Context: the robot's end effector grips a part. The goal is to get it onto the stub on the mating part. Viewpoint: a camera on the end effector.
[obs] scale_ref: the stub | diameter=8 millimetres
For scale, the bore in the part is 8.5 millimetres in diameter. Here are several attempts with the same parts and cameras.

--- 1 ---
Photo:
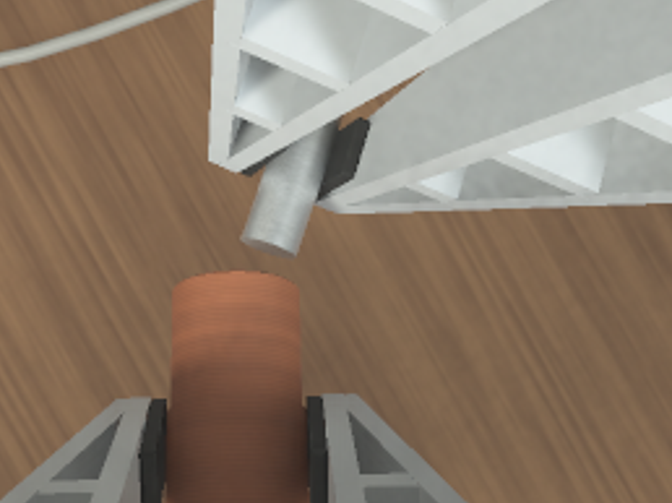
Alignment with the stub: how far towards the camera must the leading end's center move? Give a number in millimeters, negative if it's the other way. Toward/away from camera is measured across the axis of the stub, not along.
-0.9
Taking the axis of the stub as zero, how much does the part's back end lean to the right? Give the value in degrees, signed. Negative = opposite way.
18
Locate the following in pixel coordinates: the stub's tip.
[268, 248]
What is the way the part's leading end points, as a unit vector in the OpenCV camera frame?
[-0.02, -0.94, 0.35]

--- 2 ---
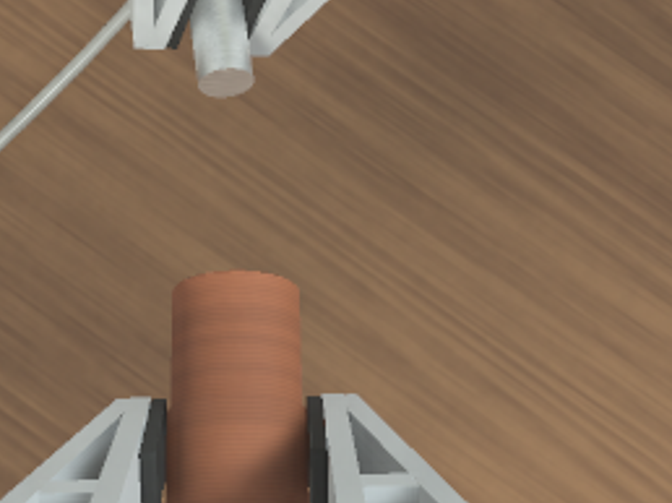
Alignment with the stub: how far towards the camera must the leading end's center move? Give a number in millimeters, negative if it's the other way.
2.5
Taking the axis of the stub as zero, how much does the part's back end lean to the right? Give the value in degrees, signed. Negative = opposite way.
-7
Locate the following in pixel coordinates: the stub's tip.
[226, 83]
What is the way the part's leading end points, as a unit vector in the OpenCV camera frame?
[-0.02, -0.94, 0.35]
